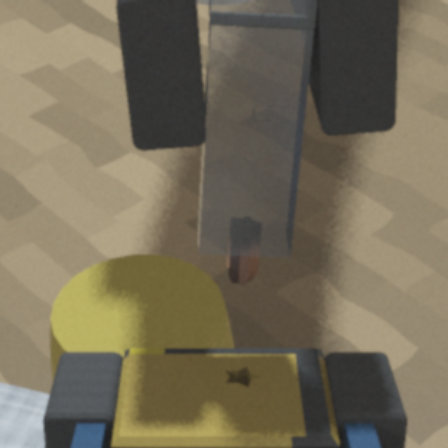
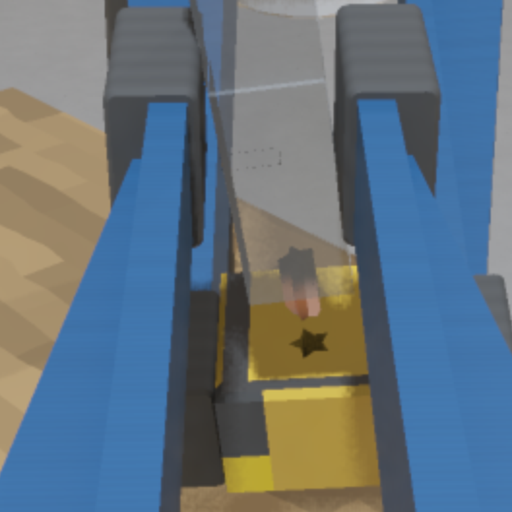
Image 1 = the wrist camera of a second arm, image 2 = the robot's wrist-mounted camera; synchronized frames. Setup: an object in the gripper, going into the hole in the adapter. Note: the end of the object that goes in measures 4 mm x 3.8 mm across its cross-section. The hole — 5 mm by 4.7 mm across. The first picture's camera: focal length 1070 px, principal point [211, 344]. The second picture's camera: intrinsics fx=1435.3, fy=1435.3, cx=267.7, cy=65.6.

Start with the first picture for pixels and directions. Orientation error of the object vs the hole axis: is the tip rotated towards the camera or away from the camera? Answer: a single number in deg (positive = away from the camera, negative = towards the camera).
-0.2
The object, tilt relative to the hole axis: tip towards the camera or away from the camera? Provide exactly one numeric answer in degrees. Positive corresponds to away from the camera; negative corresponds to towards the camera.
-0.2
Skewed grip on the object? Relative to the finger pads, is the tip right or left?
left
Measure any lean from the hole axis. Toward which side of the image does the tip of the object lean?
Left
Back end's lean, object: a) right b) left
a
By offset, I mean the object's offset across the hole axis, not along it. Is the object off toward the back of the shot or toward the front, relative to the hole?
Toward the back
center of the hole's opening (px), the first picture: [241, 376]
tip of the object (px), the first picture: [240, 280]
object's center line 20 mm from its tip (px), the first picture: [252, 126]
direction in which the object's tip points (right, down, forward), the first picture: [-0.06, 0.86, 0.50]
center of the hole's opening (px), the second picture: [310, 342]
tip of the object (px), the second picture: [306, 312]
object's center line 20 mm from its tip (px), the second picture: [282, 168]
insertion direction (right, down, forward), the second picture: [0.08, 0.83, 0.55]
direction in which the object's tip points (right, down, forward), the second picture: [0.14, 0.82, 0.55]
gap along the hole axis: 10.5 mm
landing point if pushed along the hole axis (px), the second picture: [312, 380]
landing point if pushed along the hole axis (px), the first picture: [239, 352]
